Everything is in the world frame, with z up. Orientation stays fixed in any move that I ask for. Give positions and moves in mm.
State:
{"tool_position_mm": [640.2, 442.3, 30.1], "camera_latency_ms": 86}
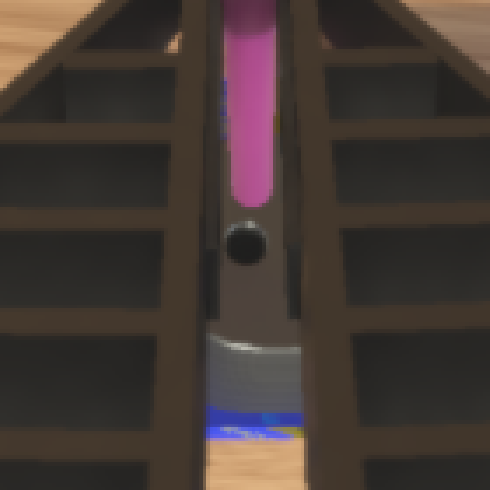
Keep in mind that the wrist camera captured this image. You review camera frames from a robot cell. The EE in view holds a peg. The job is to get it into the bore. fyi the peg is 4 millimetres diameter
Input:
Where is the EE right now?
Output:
[640.2, 442.3, 30.1]

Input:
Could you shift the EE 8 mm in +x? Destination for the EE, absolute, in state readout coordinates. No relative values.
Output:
[648.2, 442.3, 30.1]
